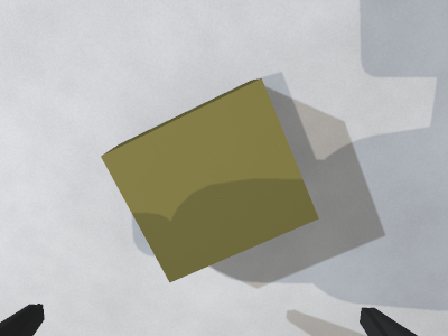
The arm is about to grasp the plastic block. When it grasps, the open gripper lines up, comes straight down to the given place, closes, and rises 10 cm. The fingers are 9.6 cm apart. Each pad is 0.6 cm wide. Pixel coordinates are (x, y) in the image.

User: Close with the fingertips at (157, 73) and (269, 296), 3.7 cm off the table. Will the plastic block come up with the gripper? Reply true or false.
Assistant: false
